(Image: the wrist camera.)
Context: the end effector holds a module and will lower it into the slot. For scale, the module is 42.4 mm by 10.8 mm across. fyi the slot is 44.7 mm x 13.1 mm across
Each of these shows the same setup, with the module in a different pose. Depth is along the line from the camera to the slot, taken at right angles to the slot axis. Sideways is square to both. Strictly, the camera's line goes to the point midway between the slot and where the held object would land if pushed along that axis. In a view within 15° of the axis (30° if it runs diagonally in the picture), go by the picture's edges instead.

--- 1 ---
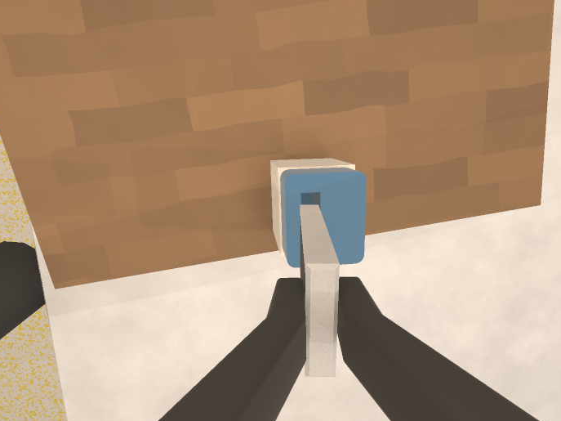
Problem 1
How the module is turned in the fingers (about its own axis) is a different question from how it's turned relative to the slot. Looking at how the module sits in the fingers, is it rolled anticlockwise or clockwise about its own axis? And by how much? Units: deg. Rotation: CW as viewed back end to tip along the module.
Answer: 1 deg clockwise
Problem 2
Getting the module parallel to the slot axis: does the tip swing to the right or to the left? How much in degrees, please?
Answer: 8 deg left
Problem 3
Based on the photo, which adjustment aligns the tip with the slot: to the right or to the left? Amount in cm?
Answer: 0.65 cm right
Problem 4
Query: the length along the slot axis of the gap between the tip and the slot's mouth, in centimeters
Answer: 2.66

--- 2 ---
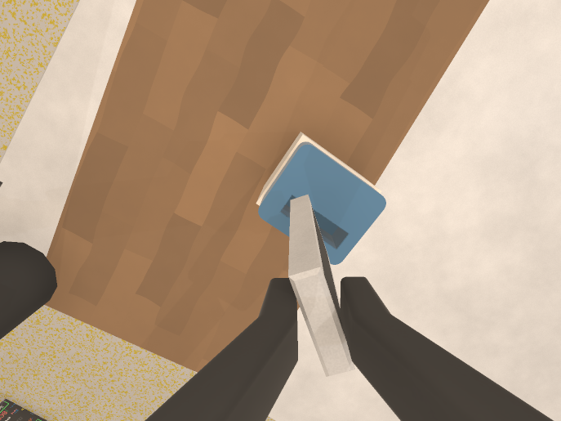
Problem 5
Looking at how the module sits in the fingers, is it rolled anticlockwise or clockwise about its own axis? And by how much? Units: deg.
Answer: 17 deg anticlockwise
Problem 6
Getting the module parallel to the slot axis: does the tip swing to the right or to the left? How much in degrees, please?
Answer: 0 deg
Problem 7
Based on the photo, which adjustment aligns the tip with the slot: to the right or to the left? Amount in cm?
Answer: 0.36 cm right
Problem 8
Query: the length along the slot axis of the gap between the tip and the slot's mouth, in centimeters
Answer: 1.39

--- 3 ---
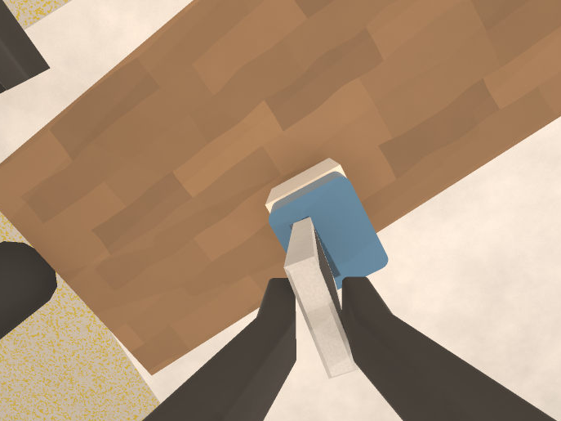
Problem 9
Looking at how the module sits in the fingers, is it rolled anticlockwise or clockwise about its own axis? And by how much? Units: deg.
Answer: 20 deg anticlockwise
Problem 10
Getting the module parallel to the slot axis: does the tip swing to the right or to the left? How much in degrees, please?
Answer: 1 deg left
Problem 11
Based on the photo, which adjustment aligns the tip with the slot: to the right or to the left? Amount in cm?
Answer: 0.09 cm right
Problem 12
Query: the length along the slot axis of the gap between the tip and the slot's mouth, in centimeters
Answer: 0.73

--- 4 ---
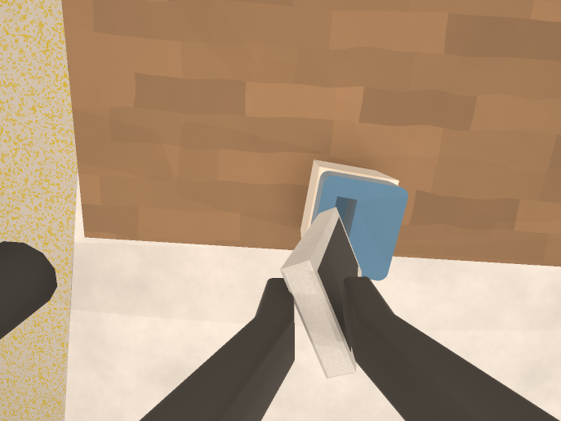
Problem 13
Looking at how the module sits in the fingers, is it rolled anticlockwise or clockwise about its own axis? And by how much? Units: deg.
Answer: 22 deg anticlockwise
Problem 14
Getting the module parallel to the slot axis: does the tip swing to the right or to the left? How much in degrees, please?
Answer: 11 deg left
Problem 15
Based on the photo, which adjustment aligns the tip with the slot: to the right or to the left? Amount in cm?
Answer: 0.26 cm right
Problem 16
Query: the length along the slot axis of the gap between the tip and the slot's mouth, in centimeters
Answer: 2.25
